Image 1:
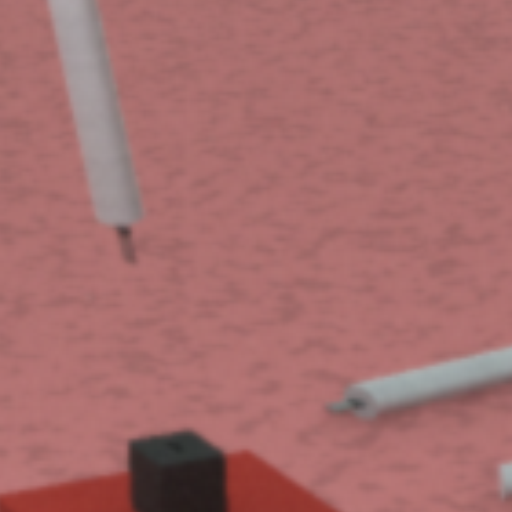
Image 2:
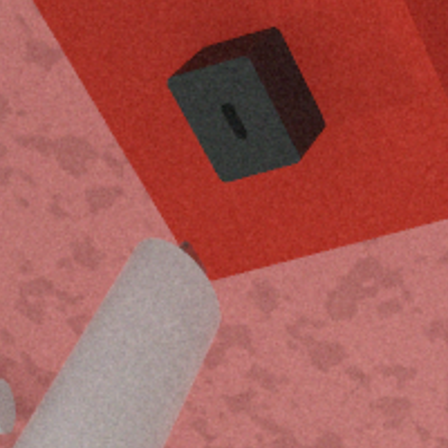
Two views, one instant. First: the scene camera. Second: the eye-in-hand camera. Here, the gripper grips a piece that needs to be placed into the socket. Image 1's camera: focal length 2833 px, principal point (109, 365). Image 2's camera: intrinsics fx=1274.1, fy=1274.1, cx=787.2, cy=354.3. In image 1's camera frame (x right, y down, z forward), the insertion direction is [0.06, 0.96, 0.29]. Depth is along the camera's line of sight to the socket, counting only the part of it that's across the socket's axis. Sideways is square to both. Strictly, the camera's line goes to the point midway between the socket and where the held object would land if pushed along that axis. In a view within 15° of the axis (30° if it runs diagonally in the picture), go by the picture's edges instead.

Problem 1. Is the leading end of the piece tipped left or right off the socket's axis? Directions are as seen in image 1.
right
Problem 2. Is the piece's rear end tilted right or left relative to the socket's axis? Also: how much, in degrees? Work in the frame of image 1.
left, 9 degrees
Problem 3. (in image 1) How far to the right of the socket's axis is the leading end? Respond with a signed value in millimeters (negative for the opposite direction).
-5
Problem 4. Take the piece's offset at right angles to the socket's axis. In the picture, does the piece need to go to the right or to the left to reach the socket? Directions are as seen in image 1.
It needs to go to the right.
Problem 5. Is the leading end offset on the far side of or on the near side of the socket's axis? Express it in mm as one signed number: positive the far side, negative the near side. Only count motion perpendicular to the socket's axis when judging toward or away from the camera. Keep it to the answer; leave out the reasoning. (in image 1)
3
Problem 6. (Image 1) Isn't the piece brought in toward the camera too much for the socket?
No
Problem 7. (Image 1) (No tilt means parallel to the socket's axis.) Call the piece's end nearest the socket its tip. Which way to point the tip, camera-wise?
Toward the camera.
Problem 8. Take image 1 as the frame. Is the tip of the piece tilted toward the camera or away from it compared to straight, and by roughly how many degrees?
Away from the camera, 4°
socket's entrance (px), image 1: (175, 447)
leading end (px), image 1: (130, 261)
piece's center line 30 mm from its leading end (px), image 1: (85, 60)
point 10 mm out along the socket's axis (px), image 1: (172, 380)
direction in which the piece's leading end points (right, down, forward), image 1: [0.21, 0.92, 0.34]
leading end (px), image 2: (194, 257)
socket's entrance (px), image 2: (234, 121)
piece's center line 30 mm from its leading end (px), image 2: (107, 420)
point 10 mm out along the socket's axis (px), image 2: (201, 156)
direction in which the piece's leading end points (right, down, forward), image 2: [-0.18, -0.49, 0.86]
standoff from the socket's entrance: 27 mm
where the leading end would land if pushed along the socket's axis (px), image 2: (282, 147)
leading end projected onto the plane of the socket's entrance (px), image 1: (140, 443)
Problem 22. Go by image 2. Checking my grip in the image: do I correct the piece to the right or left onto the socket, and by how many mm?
Left, 6 mm
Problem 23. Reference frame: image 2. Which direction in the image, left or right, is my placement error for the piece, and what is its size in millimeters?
Right, 6 mm
